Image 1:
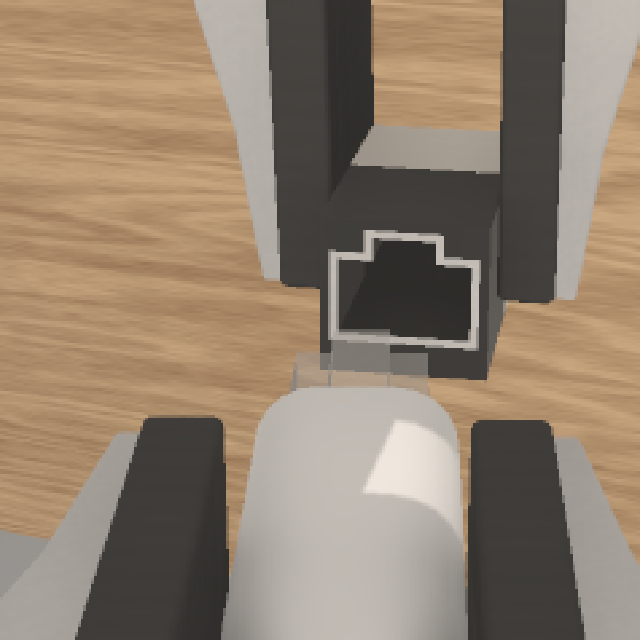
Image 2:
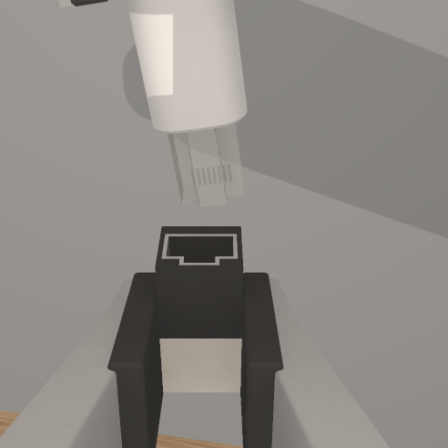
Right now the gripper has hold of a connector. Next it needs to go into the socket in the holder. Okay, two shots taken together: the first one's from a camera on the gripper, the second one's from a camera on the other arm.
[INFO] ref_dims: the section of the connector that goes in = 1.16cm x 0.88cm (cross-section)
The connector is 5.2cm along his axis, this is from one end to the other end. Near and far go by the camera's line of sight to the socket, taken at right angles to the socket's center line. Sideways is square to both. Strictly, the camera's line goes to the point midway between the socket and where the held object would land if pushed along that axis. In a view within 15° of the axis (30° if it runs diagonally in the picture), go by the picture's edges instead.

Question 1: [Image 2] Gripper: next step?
Tilt the connector's tail end 8.3 deg to the right, pivoting on its tip. Shift the connector 2.6 mm to the left and 5.1 mm toward the viewer. Then guide it straight in.
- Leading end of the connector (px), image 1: (362, 386)
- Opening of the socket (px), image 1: (403, 300)
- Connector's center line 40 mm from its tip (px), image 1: (346, 624)
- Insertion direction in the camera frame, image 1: [0.14, -0.40, 0.91]
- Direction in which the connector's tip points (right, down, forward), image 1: [0.00, -0.40, 0.92]
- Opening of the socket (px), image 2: (200, 246)
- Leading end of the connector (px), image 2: (213, 193)
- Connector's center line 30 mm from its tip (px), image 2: (185, 28)
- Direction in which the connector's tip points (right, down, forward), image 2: [0.14, 0.83, 0.53]
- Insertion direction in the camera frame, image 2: [0.00, 0.84, 0.54]
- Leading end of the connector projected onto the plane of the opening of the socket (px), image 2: (213, 232)
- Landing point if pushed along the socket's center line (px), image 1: (377, 349)
